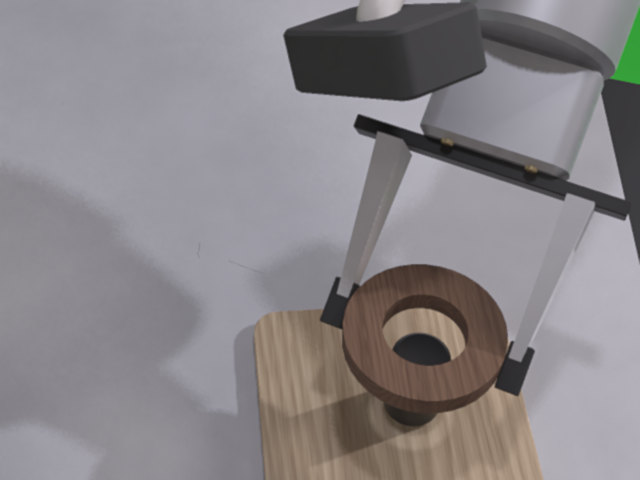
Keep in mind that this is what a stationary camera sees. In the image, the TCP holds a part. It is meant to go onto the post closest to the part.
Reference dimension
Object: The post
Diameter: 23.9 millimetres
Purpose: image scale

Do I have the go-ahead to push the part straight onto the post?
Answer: Yes. It's lined up and straight, so push it straight on.
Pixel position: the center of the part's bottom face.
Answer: (422, 342)
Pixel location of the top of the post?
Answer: (421, 354)
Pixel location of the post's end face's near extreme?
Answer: (417, 375)
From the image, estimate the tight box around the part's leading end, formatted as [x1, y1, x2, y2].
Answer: [341, 278, 503, 413]
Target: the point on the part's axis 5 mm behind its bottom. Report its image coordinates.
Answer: (424, 335)
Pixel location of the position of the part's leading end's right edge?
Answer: (503, 360)
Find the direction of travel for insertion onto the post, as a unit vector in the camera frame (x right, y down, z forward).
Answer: [-0.05, 0.62, 0.78]
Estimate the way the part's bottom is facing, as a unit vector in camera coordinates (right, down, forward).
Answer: [-0.04, 0.63, 0.78]
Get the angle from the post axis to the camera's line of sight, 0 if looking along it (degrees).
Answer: 34°
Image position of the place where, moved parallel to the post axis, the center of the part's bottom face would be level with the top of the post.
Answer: (419, 356)
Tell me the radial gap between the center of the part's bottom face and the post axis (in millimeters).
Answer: 1 mm
